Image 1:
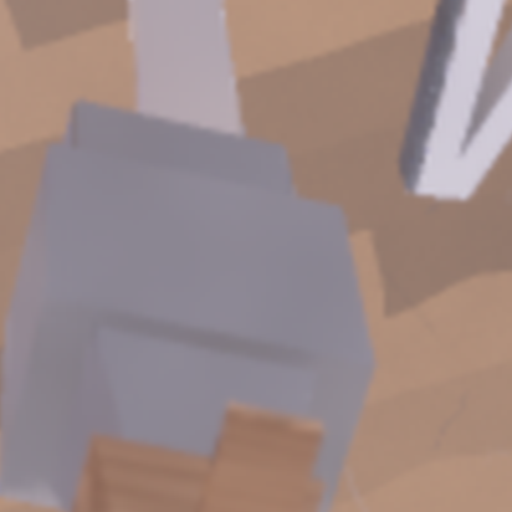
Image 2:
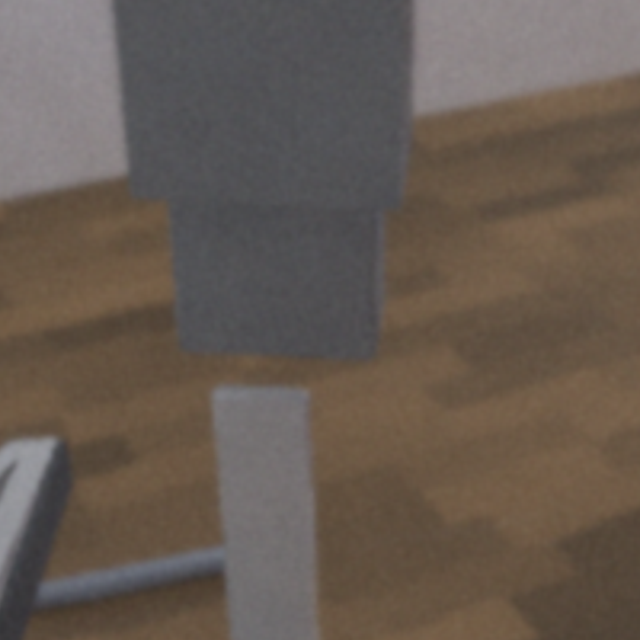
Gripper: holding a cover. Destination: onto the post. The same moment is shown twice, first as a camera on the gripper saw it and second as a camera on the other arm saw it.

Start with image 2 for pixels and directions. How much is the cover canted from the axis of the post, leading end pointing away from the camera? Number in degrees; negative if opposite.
0

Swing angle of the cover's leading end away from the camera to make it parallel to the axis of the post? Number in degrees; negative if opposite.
0

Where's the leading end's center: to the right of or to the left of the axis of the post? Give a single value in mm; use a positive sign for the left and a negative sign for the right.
-2.1

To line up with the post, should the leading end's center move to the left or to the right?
left
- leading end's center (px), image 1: x=166, y=181
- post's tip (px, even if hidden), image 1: x=192, y=153
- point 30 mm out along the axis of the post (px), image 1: x=213, y=340
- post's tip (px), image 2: x=260, y=390
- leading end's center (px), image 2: x=284, y=328
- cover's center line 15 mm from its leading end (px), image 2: x=277, y=150
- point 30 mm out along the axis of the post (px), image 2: x=240, y=27
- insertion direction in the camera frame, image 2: [-0.02, 0.81, 0.58]
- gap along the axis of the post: 5.7 mm
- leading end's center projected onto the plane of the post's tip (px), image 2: x=286, y=389
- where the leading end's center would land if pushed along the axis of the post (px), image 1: x=163, y=149

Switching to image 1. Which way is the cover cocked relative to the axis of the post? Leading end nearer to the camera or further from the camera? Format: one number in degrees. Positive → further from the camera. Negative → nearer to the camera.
0
